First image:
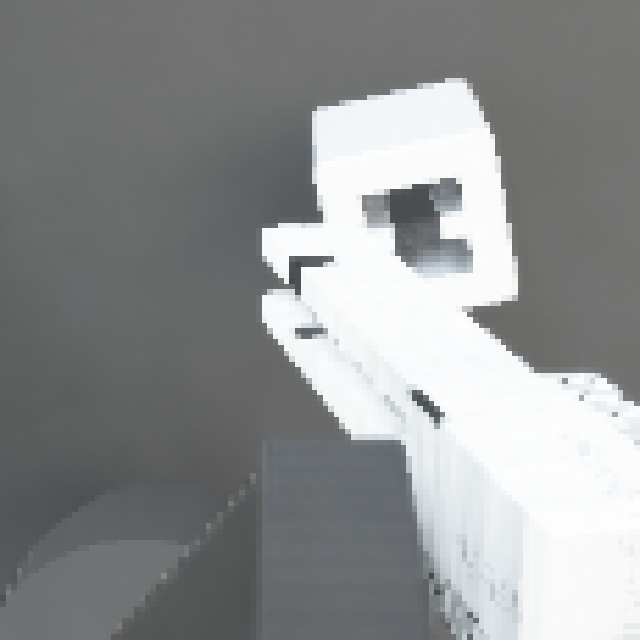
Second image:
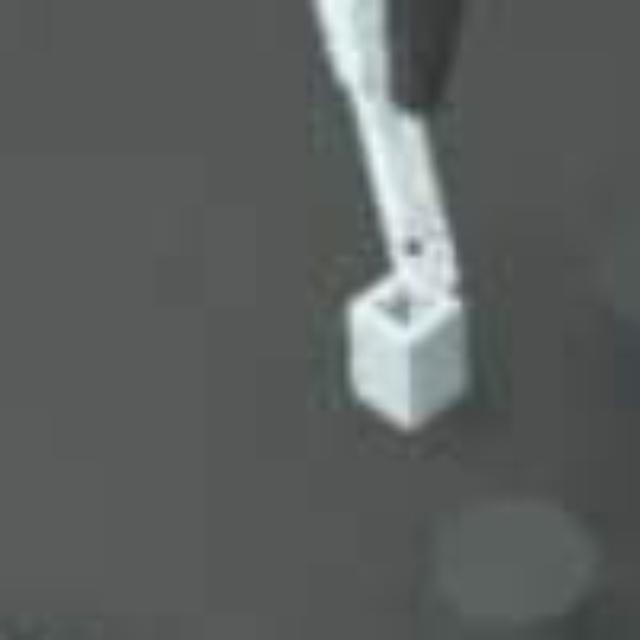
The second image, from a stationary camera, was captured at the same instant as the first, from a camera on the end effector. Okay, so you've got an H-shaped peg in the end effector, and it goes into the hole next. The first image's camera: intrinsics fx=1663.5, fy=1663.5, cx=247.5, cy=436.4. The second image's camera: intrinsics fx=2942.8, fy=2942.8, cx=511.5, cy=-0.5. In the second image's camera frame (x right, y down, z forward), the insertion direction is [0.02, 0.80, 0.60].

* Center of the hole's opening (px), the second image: [405, 304]
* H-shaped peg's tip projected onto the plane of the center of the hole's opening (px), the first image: [307, 228]
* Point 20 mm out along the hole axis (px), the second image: [400, 221]
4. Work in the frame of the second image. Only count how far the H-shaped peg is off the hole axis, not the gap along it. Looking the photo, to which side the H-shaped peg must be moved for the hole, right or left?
Left
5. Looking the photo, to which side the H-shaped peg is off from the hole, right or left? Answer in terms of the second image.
Right
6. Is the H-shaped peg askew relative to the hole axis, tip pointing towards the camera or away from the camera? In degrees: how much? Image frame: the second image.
10° towards
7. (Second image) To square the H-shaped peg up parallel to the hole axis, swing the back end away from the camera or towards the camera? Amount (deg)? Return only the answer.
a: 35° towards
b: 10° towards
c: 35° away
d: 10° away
b
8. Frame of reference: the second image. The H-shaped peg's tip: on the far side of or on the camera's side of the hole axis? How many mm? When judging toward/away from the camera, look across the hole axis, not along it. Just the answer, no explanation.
8.4 mm to the camera's side
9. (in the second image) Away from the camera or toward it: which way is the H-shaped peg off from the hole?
toward
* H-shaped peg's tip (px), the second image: [429, 284]
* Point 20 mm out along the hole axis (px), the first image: [436, 309]
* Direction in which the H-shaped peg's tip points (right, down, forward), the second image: [0.19, 0.87, 0.45]
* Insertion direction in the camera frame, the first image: [0.02, -0.40, 0.92]
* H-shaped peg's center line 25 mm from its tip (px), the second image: [400, 165]
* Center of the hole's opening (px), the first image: [417, 233]
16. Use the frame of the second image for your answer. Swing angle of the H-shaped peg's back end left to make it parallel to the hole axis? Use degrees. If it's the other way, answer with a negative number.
-9
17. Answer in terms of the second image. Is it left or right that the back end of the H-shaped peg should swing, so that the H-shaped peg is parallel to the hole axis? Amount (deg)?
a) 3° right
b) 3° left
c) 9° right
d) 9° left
c
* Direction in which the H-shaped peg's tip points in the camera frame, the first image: [-0.21, -0.34, 0.91]
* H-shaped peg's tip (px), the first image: [308, 271]
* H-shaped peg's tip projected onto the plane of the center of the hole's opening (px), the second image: [432, 334]
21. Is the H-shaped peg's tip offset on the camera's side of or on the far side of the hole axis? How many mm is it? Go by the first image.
2.0 mm to the camera's side
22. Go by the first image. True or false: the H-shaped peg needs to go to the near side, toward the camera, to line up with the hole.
False
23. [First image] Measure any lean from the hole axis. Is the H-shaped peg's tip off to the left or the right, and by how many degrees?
The left, 14°
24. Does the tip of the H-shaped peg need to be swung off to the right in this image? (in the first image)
Yes.
